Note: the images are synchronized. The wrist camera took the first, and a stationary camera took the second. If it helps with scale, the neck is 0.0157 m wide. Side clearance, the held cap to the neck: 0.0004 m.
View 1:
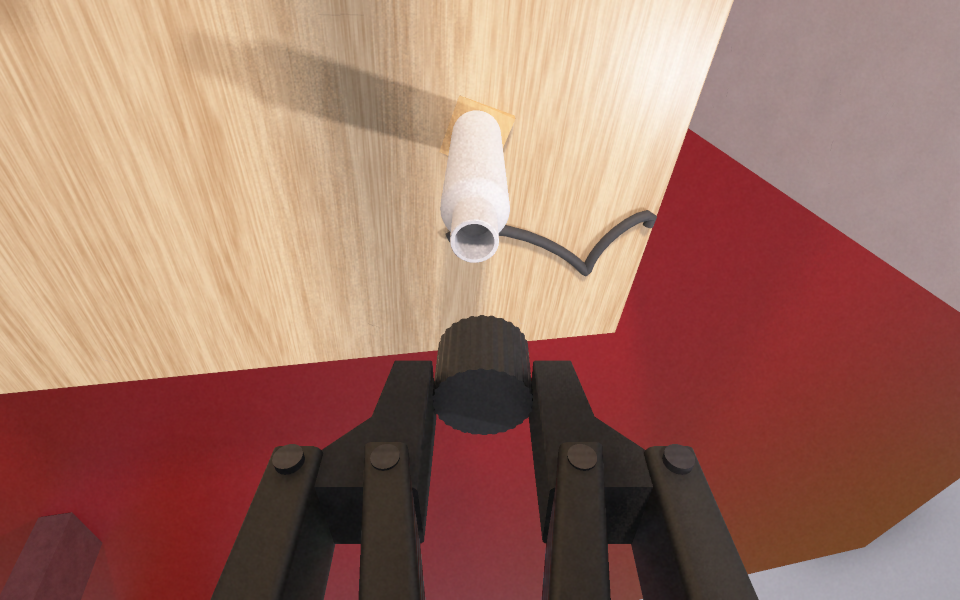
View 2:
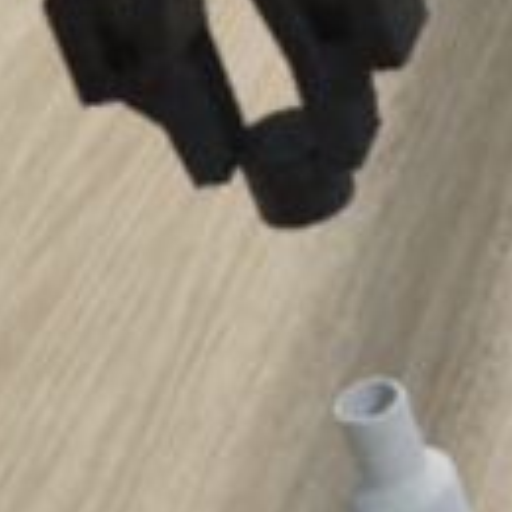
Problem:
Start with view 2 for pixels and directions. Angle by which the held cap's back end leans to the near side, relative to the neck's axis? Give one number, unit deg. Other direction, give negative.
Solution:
2
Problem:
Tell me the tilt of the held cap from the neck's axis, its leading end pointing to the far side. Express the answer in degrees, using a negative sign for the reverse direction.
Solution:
2
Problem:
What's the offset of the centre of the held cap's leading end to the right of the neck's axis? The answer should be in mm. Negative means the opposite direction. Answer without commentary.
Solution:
2.3
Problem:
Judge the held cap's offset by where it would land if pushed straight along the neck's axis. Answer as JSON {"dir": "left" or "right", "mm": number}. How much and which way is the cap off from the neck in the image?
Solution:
{"dir": "right", "mm": 2.3}
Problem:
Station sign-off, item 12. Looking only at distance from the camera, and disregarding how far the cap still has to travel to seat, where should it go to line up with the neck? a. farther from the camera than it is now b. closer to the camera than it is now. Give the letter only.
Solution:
a
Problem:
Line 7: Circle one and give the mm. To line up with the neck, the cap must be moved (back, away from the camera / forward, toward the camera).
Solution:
Back, away from the camera, 1.2 mm
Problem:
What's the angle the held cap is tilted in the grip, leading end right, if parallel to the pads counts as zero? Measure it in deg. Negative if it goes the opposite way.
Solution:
1
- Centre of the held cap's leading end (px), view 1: x=483, y=349
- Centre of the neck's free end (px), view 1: x=474, y=242
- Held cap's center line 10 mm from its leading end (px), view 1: x=482, y=382
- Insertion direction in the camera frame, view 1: [0.00, -0.58, 0.81]
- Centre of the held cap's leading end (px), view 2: x=307, y=199
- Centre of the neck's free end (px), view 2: x=368, y=400
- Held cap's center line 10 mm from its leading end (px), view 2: x=291, y=159
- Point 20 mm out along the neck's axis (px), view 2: x=341, y=324
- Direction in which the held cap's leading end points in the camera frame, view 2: [0.27, 0.73, 0.62]
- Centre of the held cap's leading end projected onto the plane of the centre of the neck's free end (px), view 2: x=379, y=399
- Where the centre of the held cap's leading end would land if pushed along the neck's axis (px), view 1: x=482, y=242
